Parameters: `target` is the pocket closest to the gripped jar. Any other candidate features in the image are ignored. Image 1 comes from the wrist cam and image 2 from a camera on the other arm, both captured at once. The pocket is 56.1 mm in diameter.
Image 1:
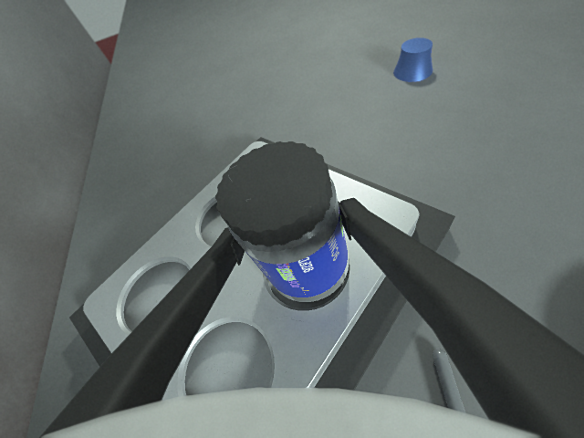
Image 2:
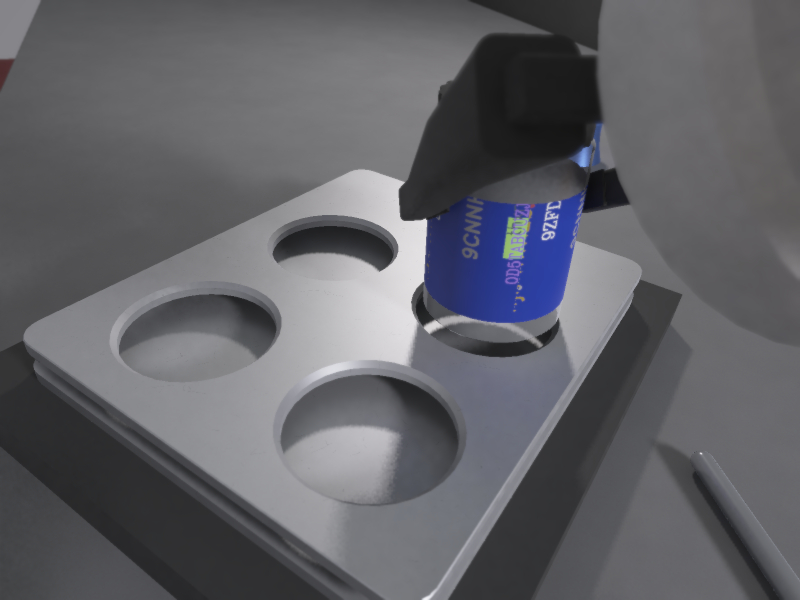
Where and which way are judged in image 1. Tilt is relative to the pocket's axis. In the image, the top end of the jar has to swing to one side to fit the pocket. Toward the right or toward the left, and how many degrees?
Toward the right, 2°
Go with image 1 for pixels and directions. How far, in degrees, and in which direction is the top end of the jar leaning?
2° to the left
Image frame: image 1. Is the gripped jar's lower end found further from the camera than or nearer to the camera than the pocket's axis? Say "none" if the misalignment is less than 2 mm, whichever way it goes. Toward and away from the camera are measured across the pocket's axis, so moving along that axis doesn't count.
none
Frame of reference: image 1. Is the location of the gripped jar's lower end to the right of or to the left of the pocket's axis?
Right
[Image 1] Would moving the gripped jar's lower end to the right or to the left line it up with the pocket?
Left
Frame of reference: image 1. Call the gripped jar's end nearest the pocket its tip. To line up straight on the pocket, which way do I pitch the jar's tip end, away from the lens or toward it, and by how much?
Away from the lens, 2°
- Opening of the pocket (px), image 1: (305, 266)
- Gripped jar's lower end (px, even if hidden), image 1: (308, 263)
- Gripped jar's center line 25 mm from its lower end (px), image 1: (299, 245)
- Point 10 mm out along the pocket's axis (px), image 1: (302, 260)
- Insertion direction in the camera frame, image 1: [0.20, 0.55, 0.81]
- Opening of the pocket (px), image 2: (484, 308)
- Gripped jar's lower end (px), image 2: (490, 303)
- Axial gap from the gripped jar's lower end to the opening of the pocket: 1.4 mm
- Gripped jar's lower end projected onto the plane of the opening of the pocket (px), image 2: (489, 306)
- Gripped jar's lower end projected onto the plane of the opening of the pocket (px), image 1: (308, 264)
